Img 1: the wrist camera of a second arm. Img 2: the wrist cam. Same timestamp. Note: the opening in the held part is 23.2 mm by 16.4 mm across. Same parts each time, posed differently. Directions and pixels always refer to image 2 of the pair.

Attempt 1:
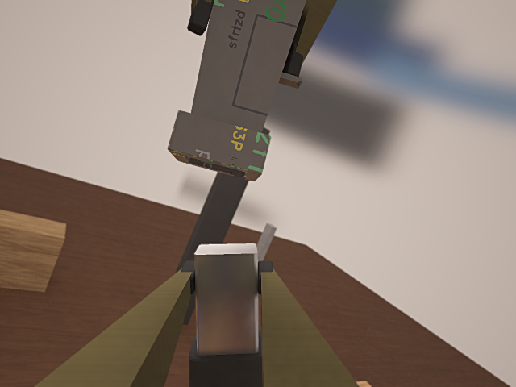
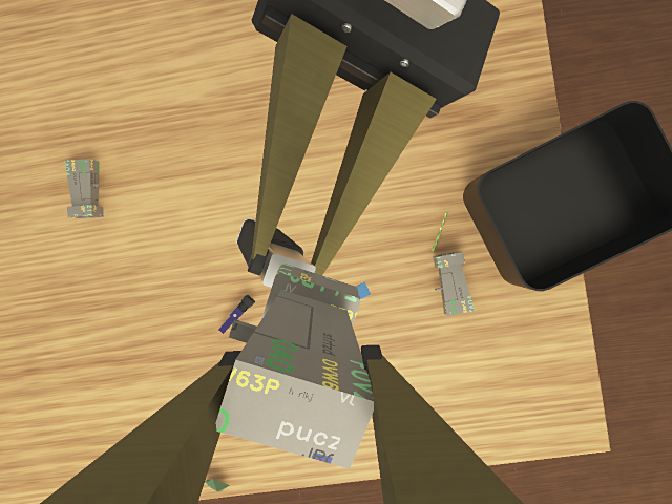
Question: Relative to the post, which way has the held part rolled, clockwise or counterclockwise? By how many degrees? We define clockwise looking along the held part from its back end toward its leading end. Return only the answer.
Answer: 2° counterclockwise
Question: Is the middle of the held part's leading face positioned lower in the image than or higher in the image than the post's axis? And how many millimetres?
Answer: 4.9 mm lower
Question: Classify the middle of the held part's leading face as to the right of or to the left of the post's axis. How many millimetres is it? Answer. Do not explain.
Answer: 2.4 mm right
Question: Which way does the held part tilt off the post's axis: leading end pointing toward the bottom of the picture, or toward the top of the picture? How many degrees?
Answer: 2° up
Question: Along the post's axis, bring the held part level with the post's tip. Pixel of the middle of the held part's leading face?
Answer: [294, 284]

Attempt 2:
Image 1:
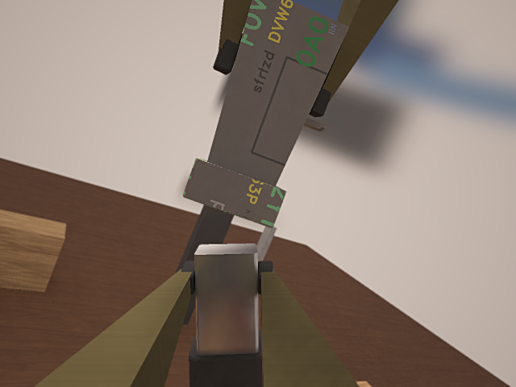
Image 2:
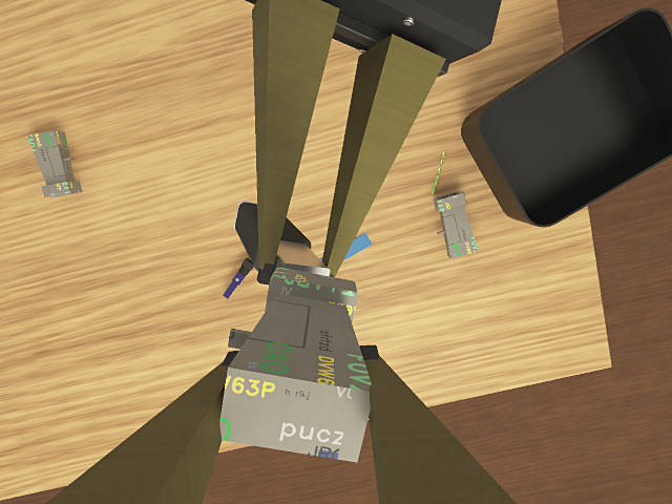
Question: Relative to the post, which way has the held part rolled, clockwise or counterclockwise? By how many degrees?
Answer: 3° counterclockwise
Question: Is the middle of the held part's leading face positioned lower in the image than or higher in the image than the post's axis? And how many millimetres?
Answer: 3.4 mm lower
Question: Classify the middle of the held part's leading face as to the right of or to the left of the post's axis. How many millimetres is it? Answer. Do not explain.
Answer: 1.6 mm left
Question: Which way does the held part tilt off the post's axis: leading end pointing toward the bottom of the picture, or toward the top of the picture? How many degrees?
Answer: 6° down
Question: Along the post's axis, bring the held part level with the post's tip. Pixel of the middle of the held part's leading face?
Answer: [300, 289]

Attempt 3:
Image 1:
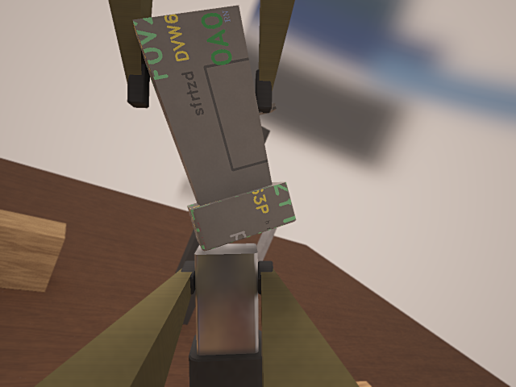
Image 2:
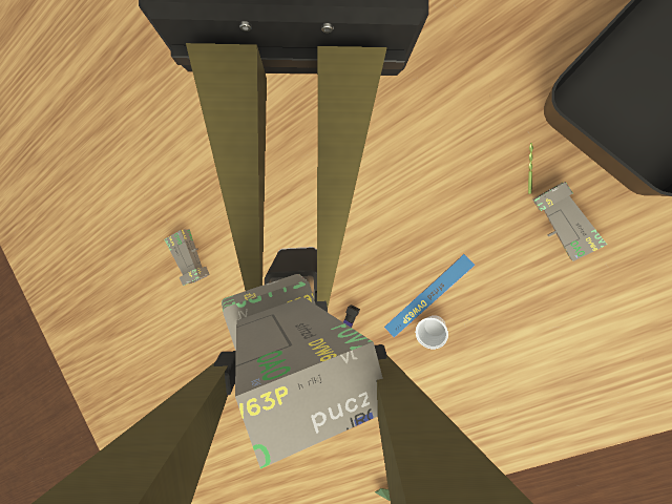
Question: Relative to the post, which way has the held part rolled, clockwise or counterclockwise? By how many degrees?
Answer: 13° counterclockwise
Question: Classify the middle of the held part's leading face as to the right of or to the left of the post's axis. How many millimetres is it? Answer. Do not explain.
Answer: 6.8 mm left
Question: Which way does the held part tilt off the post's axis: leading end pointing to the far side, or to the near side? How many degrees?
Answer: 5° to the far side
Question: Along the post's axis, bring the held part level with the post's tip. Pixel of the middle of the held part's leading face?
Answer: [272, 310]

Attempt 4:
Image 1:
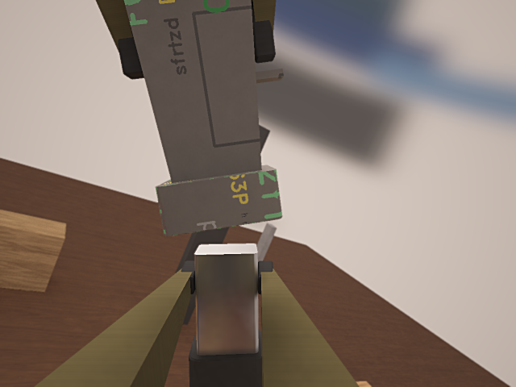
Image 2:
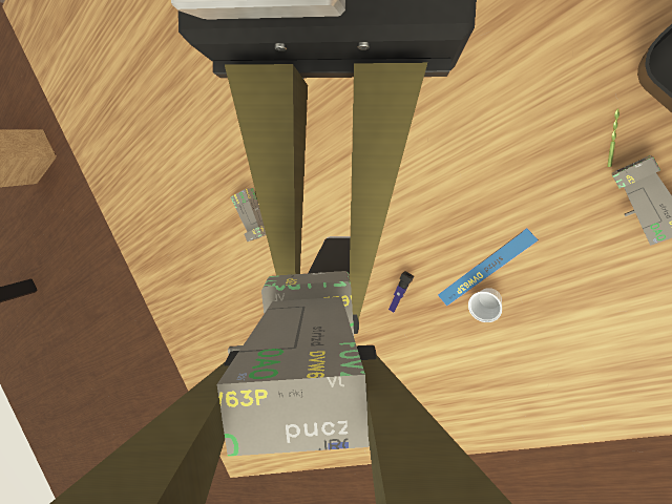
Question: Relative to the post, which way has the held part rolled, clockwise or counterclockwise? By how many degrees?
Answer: 1° counterclockwise
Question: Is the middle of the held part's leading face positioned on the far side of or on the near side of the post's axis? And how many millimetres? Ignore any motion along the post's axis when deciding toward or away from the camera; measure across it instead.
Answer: 17.0 mm to the near side
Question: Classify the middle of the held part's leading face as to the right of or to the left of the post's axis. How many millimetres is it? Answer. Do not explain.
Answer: 7.2 mm left
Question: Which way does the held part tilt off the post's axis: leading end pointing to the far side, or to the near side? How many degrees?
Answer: 7° to the far side
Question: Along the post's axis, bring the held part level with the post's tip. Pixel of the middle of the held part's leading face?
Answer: [316, 290]
